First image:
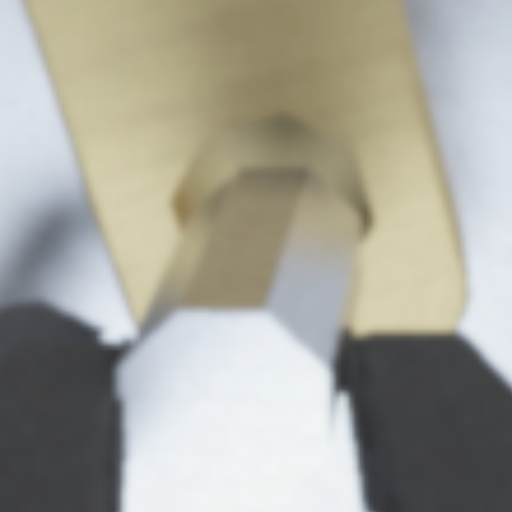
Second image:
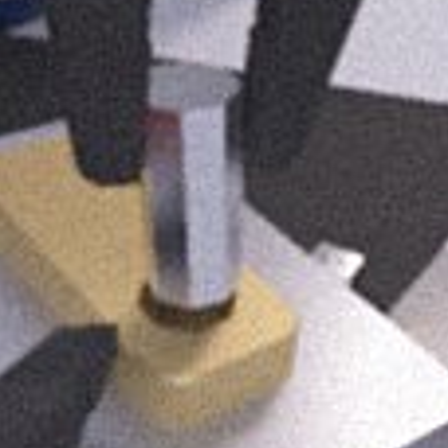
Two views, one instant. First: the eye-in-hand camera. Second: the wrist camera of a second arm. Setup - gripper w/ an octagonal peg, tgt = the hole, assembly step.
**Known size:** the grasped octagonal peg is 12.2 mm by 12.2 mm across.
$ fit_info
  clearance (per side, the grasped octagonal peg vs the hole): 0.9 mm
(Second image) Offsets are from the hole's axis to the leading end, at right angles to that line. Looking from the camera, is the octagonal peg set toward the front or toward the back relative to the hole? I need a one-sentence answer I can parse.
It is set toward the front.
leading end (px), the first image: [275, 251]
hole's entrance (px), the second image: [187, 298]
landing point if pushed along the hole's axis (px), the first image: [277, 229]
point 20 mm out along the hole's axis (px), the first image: [261, 316]
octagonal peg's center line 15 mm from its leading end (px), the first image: [251, 325]
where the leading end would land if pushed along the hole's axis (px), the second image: [192, 303]
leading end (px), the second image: [193, 278]
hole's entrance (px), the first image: [271, 212]
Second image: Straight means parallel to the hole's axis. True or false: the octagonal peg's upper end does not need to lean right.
false
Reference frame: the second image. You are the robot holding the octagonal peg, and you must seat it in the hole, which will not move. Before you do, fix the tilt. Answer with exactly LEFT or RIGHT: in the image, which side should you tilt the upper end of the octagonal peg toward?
RIGHT
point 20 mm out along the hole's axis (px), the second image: [193, 181]
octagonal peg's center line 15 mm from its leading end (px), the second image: [190, 187]
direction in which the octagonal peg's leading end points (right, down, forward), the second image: [0.00, 0.73, 0.68]
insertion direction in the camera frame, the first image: [0.11, -0.43, 0.90]
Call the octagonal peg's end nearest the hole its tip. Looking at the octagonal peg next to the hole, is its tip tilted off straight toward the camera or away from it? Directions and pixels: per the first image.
Its tip is tilted off away from the camera.
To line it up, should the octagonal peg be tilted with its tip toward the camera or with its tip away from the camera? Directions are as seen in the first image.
Tilt it 2° with its tip toward the camera.
